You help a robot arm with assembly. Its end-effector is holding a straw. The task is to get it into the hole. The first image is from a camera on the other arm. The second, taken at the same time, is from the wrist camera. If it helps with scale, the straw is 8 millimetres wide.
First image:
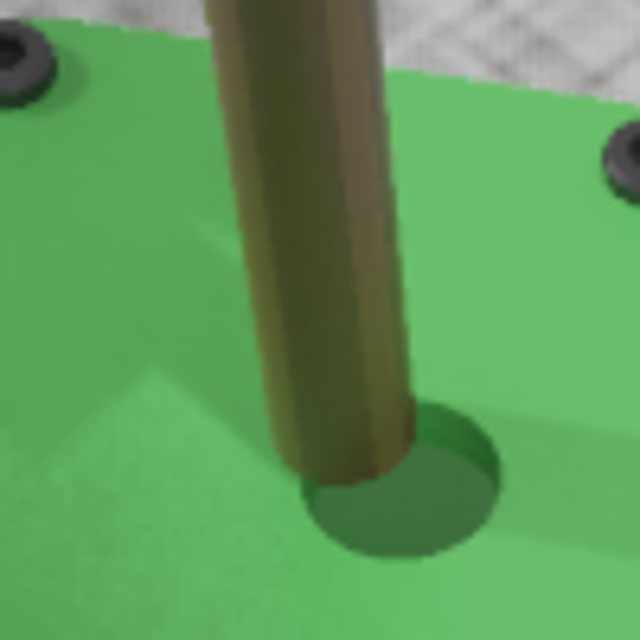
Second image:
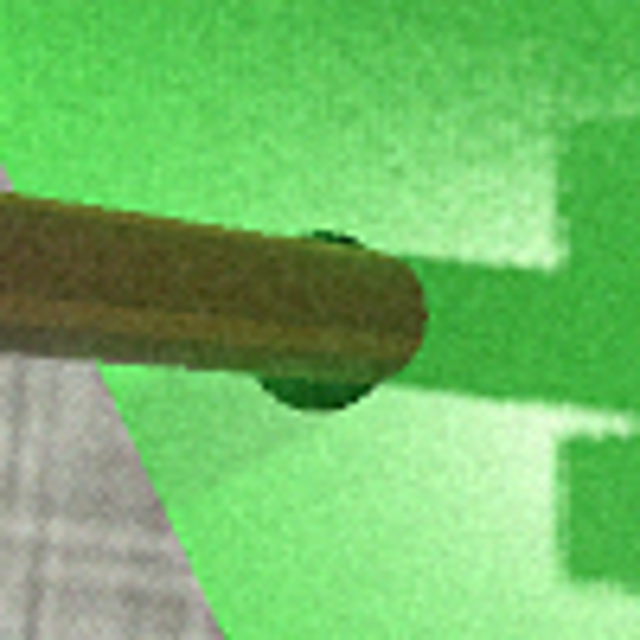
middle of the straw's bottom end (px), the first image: (343, 427)
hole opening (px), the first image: (402, 478)
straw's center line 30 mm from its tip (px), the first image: (297, 47)
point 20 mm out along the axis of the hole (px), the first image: (378, 243)
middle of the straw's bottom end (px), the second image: (366, 316)
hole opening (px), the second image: (319, 322)
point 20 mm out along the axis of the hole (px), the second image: (154, 303)
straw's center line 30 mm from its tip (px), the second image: (109, 286)
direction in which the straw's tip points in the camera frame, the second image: [0.47, 0.00, 0.88]
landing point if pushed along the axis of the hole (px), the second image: (377, 317)
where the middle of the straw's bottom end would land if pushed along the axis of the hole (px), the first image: (345, 443)

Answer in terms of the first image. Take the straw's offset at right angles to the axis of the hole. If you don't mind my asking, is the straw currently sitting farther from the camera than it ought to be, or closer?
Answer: farther

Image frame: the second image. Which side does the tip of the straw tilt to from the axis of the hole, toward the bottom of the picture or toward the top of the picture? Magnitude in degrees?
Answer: 0°
